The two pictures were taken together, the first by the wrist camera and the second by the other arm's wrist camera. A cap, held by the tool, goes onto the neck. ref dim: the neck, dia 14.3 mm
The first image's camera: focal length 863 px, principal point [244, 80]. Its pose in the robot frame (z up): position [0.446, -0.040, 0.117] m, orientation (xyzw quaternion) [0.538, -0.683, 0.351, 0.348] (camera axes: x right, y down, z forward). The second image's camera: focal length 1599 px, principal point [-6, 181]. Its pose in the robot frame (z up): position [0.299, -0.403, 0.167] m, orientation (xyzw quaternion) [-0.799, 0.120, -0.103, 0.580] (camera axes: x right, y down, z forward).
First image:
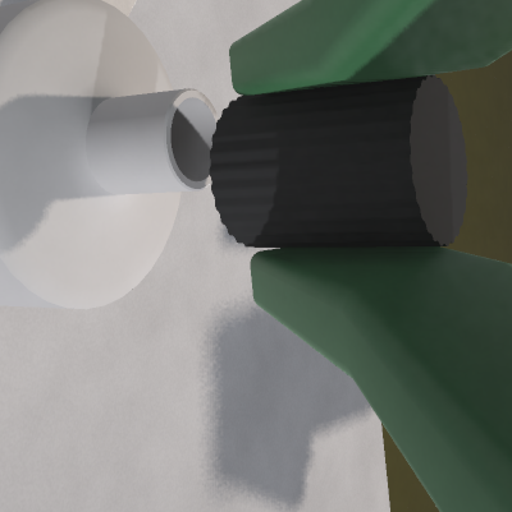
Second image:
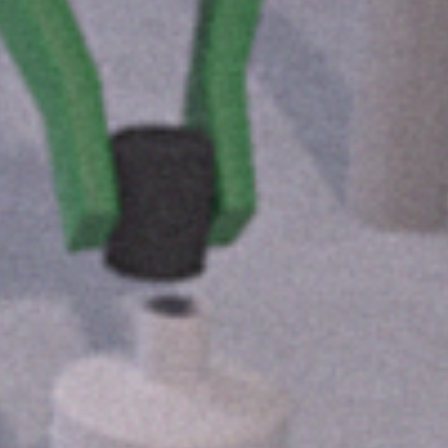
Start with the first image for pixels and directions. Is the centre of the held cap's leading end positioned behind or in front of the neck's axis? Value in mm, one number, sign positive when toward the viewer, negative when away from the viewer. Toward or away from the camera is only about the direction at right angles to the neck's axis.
0.3
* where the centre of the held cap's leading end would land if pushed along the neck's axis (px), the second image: [152, 306]
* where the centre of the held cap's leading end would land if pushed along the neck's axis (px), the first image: [196, 174]

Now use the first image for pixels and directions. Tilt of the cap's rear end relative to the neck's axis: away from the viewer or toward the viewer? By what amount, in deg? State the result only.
0°
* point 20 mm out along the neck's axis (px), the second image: [182, 211]
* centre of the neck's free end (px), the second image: [176, 307]

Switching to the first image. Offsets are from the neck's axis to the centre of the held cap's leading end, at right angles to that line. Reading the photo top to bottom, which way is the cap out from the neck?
Toward the bottom

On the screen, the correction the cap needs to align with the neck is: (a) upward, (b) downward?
(a) upward
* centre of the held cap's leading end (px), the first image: [251, 170]
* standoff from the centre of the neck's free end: 8.8 mm
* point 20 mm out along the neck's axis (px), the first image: [326, 128]
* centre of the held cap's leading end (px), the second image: [154, 265]

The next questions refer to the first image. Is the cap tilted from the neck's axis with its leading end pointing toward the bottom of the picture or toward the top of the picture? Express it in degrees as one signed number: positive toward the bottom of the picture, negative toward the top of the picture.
0
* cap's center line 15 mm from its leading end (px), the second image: [159, 192]
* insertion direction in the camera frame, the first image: [-0.85, 0.10, 0.51]
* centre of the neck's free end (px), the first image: [195, 139]
